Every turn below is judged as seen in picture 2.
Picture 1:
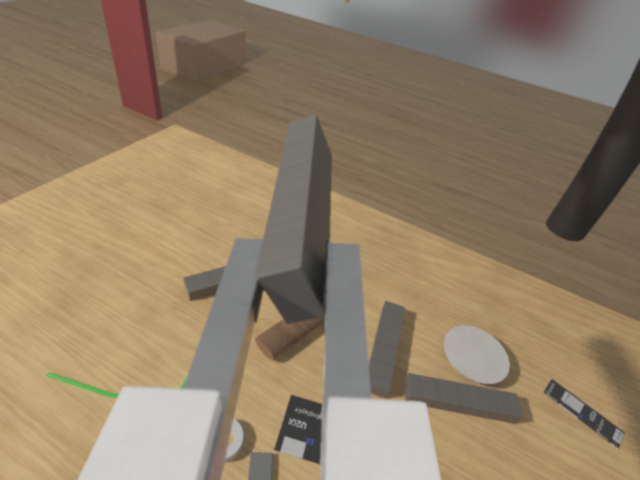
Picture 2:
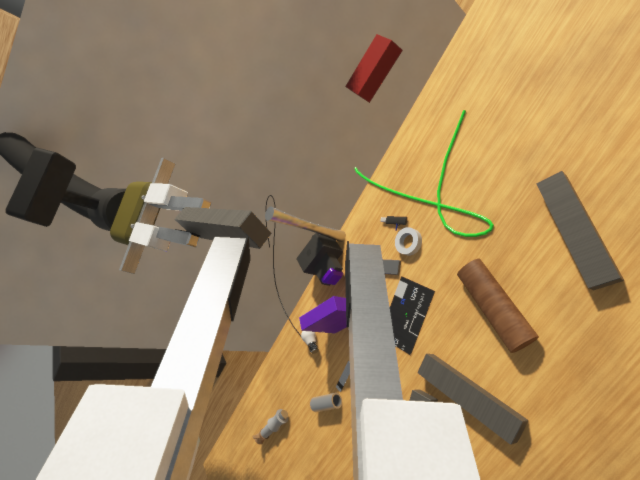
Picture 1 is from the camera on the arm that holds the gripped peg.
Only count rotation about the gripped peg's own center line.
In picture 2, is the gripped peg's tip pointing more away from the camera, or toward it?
Toward

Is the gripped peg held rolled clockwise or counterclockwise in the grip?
Clockwise

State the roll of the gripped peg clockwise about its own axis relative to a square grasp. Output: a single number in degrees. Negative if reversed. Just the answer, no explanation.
22

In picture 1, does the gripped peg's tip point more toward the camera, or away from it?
Away
